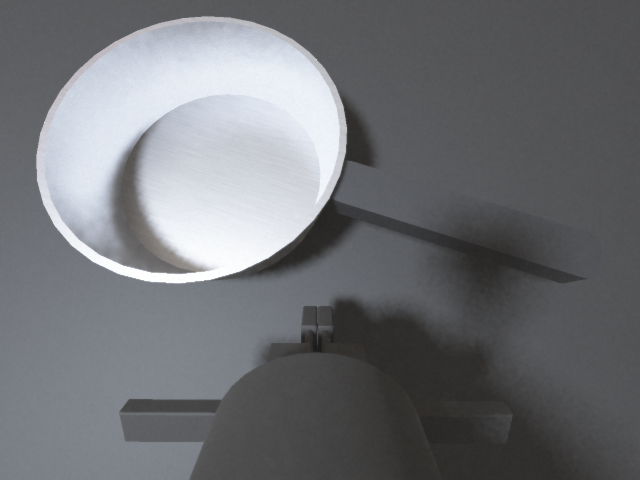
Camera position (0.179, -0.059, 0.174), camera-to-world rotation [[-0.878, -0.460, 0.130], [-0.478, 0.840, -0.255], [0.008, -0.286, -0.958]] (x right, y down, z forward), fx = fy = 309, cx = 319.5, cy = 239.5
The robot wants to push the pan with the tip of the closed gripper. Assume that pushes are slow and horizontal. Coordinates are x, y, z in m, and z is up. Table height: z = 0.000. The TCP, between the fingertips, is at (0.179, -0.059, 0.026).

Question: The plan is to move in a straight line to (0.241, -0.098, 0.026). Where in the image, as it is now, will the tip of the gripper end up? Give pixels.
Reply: (248, 202)

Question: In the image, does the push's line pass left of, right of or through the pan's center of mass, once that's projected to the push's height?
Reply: Through it

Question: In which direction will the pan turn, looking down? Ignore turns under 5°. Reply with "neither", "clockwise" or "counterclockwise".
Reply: neither
